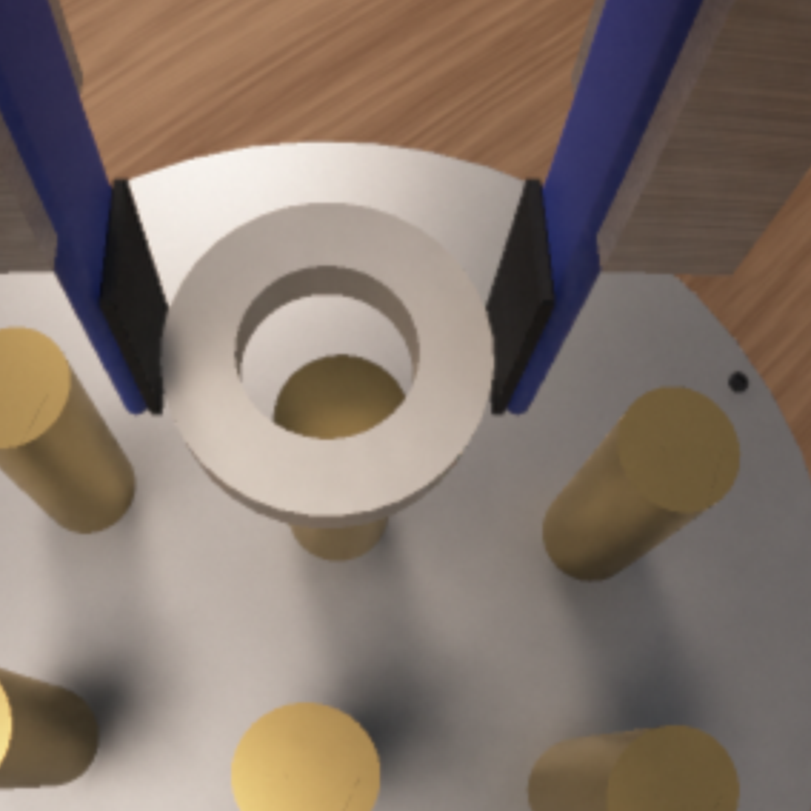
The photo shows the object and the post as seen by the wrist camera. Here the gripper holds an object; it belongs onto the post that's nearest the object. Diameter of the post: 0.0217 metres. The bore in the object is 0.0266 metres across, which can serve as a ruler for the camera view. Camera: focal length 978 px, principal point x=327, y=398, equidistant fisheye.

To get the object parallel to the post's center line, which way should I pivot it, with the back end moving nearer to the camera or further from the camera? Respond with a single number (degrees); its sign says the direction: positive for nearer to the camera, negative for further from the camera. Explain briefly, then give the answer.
If it were straight, the object would be seen about 23° from end-on
It's seen about 19° from end-on
Its back end leans 23 - 19 = 4° nearer to the camera, so its bottom points further from the camera
Final answer: -4
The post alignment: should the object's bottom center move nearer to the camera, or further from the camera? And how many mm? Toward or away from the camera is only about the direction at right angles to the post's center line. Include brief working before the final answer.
Bottom at x=326, y=374, post at x=341, y=417
Gap along the axis ≈ 5.9 mm
Pushed straight on, it lands at x=326, y=388
Its miss has a component of 28.8 px further from the camera
Scale that way ≈ 5.9 px/mm
Offset = 28.8 / 5.9 = 4.9 mm
Final answer: Nearer, 4.9 mm
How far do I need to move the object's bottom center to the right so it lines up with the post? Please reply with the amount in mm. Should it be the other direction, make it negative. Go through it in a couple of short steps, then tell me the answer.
Bottom at x=326, y=374, post at x=341, y=417
Gap along the axis ≈ 5.9 mm
Pushed straight on, it lands at x=326, y=388
Its miss has a component of 15.5 px to the left
Scale that way ≈ 6.32 px/mm
Offset = 15.5 / 6.32 = 2.5 mm
Final answer: 2.5
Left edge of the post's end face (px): x=273, y=416
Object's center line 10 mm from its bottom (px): x=327, y=351
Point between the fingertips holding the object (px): x=327, y=361
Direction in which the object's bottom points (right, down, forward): [0.00, 0.30, 0.95]
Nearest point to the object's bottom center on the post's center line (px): x=342, y=404
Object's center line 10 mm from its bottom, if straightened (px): x=326, y=347
